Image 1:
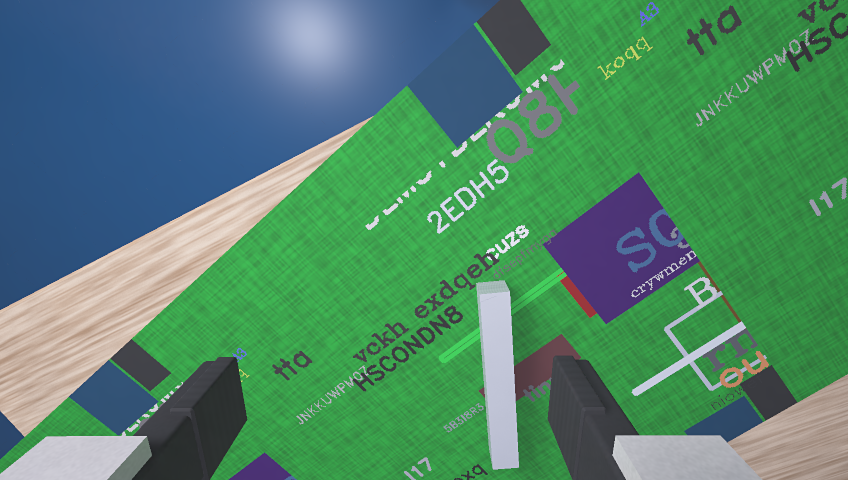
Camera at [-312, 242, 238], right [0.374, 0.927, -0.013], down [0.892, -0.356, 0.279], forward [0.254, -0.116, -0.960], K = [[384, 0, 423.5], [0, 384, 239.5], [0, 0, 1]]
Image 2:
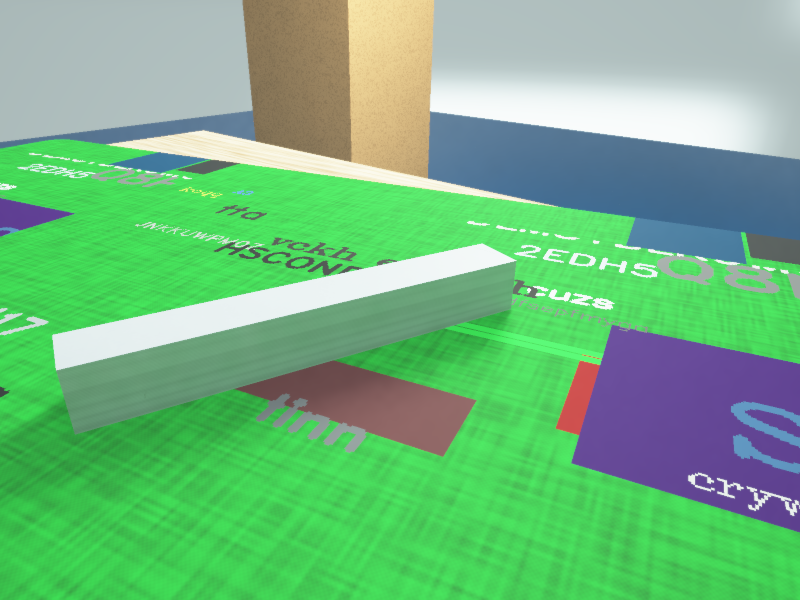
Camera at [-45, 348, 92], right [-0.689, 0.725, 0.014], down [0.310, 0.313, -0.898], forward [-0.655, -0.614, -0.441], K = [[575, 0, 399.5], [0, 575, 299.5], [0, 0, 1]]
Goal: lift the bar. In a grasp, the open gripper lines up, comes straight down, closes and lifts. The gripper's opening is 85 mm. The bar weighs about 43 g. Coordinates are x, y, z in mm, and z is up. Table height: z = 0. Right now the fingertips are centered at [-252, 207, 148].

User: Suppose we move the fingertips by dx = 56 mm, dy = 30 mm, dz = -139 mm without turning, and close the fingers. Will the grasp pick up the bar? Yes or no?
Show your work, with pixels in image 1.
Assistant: Open fingertips: [424, 304] and [555, 303]
Their height above the table: 9 mm
Way in: clear.
The fingers overlap it by 9 mm from their tips.
Width at the pads: 20 mm
Once gripped, the pads press on it head-on.
Weight: about 43 g
Center of mass: [498, 378], 57 mm horizontally from the middle of where it's gripped
The pads can hold that.
Answer: Yes

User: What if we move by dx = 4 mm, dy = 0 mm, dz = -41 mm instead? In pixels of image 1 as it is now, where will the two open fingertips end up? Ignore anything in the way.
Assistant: [297, 328] and [520, 326]

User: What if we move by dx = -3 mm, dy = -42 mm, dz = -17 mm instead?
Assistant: [149, 388] and [406, 387]

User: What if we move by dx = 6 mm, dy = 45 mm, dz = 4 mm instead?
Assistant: [397, 364] and [730, 363]

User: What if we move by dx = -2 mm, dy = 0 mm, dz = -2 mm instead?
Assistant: [242, 379] and [545, 378]

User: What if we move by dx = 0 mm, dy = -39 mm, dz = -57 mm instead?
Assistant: [226, 331] and [422, 330]

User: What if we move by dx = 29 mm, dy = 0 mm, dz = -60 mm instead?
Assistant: [337, 353] and [528, 352]

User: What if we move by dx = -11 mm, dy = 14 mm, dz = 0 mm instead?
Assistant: [268, 339] and [589, 338]

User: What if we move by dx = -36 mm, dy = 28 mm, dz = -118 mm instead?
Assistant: [356, 178] and [513, 176]
